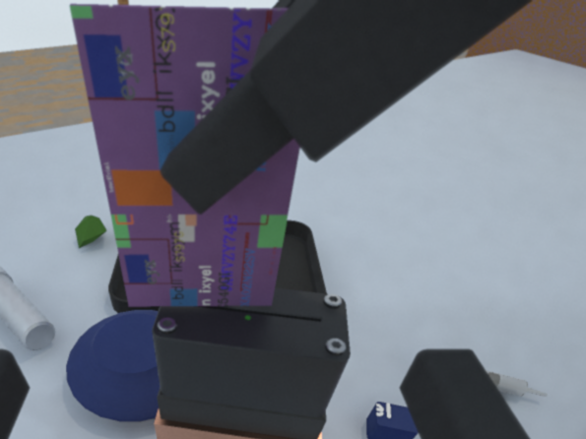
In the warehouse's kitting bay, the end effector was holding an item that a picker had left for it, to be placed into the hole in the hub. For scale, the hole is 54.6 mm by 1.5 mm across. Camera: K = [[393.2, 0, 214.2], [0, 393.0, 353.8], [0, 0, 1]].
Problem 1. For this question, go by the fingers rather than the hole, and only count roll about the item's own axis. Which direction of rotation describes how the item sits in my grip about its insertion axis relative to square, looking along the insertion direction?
Counterclockwise

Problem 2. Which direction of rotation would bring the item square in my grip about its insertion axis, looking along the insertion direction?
Clockwise

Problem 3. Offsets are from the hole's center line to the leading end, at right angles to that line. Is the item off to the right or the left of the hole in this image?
The left

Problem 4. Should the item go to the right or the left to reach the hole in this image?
The right

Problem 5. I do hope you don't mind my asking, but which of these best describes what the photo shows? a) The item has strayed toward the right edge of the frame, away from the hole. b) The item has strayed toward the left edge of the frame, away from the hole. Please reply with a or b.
b

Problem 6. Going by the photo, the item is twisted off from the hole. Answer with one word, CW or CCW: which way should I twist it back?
CW
